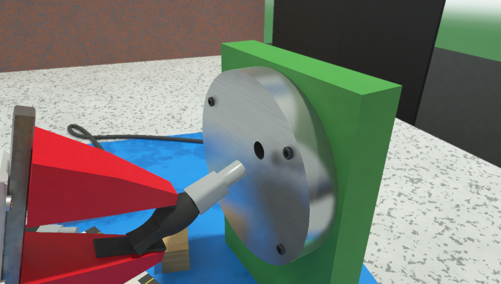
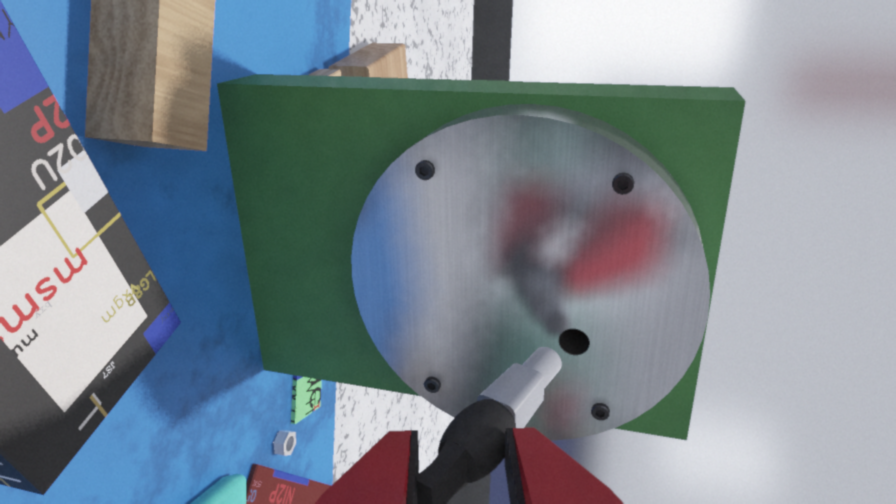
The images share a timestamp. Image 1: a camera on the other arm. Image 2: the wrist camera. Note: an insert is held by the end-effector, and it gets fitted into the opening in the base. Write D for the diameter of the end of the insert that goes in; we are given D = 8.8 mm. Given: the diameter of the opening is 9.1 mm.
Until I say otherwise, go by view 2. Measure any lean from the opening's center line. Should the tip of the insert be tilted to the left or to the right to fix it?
The tip should be tilted to the left.

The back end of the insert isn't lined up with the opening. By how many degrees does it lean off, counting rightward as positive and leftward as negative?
-18.4°

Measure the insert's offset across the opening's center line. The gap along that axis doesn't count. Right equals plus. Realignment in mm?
6 mm

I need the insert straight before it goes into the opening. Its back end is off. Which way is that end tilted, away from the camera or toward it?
Away from the camera.

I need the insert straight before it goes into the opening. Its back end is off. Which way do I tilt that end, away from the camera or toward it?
Toward the camera.

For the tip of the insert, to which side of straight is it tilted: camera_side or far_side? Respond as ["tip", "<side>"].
["tip", "camera_side"]

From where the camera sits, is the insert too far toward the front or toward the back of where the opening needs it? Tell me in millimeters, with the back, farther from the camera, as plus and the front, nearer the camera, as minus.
+1 mm

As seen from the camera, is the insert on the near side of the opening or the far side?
far
